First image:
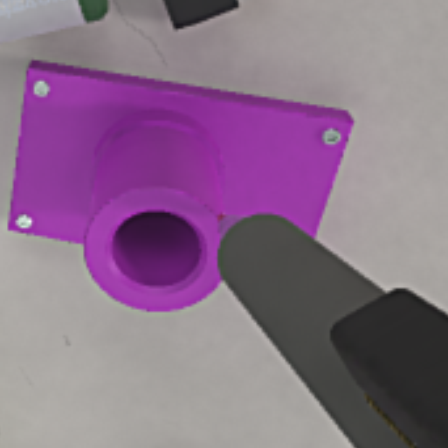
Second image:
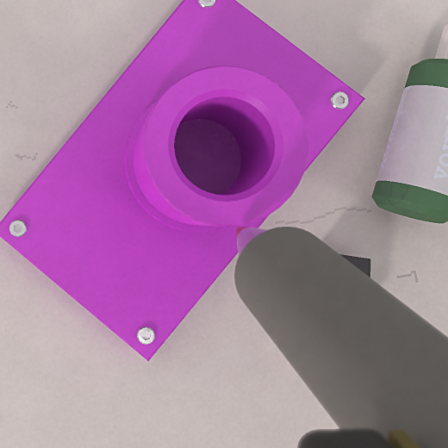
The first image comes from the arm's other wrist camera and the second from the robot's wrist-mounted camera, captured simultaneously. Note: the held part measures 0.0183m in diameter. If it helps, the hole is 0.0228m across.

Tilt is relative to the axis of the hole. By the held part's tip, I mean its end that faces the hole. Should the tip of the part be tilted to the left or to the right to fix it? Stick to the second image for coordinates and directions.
The tip should be tilted to the right.

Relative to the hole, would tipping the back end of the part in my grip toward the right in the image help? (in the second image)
No

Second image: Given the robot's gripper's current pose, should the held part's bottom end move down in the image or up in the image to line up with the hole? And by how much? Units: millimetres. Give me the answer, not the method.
Up, 19 mm

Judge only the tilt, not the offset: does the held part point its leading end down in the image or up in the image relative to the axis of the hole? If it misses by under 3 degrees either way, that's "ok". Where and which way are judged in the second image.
Up
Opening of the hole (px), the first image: [155, 252]
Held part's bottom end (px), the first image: [221, 217]
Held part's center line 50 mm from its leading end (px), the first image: [304, 297]
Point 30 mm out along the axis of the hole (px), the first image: [155, 324]
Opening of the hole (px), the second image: [225, 145]
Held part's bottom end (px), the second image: [240, 230]
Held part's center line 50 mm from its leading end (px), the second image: [328, 318]
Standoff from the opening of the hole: 2 mm
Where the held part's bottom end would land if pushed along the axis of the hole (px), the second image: [238, 230]
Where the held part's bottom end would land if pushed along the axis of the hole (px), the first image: [221, 213]
